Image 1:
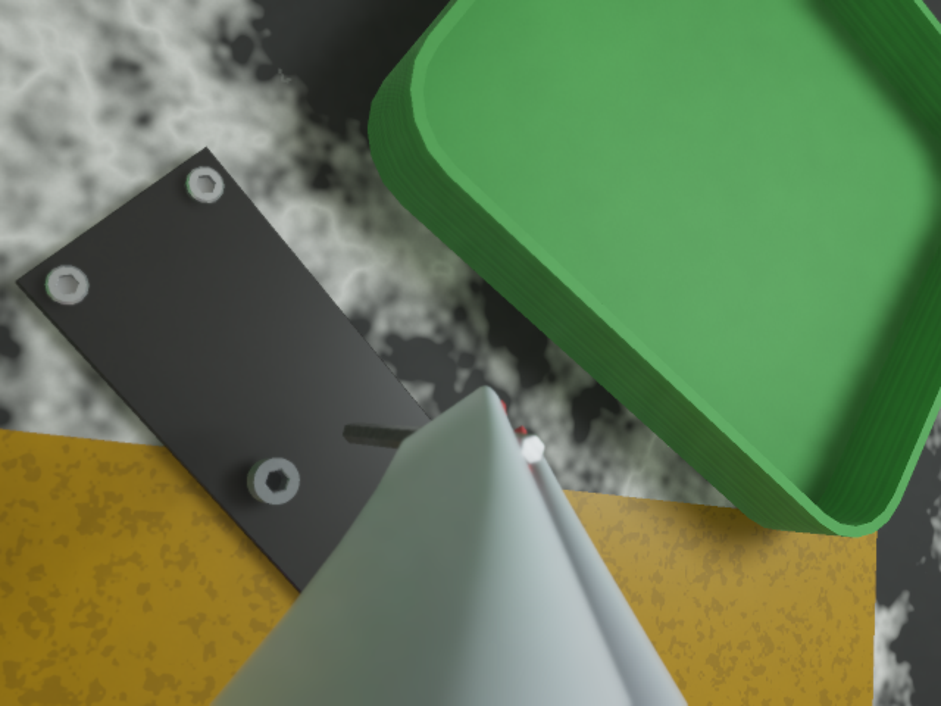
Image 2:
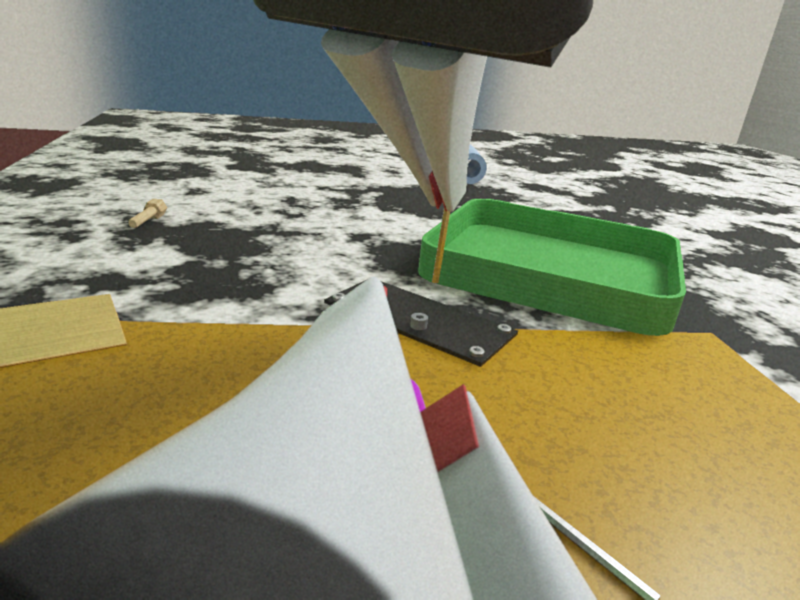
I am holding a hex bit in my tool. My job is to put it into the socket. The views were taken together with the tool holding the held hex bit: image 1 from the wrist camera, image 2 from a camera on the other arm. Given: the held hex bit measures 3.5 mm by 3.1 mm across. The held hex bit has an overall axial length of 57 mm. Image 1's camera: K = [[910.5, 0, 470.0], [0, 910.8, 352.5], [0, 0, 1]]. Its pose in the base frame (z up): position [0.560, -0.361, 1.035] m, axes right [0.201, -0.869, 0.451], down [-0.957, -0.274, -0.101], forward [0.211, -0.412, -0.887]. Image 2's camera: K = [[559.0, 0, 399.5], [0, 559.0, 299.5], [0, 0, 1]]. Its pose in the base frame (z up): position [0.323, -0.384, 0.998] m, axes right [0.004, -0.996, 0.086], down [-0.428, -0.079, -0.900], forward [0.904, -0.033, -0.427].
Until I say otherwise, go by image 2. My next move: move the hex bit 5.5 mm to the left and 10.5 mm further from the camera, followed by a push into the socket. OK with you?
No. That move goes the wrong way. Tilt the hex bit's rear end 2° to the left and 3° further from the camera, pivoting on its tip. Shift the hex bit 5.5 mm to the left and 10.5 mm nearer to the camera. Then guide it straight in.
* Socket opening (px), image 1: [277, 481]
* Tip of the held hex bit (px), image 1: [351, 432]
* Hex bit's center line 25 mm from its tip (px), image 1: [413, 438]
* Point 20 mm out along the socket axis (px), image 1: [310, 484]
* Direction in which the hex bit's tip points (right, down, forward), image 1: [-0.47, 0.04, 0.88]
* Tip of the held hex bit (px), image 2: [435, 282]
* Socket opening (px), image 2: [419, 316]
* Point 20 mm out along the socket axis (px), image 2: [423, 279]
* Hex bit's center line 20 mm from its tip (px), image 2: [441, 244]
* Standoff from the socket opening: 14.7 mm
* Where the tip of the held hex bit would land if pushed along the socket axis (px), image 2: [431, 308]
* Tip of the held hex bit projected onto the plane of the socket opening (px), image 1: [324, 434]
